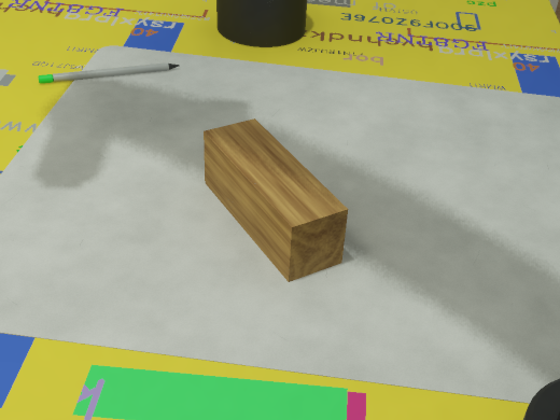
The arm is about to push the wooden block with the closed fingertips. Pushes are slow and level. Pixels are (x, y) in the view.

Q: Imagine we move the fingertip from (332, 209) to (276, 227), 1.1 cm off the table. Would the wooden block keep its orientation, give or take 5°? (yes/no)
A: no
